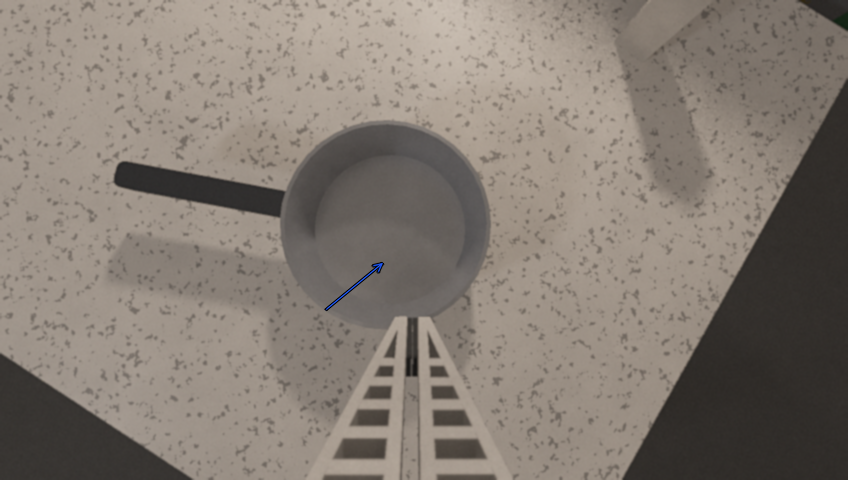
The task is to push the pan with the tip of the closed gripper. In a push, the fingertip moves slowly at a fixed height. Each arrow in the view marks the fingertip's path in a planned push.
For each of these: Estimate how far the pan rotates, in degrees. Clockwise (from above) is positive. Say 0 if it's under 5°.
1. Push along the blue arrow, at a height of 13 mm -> -17
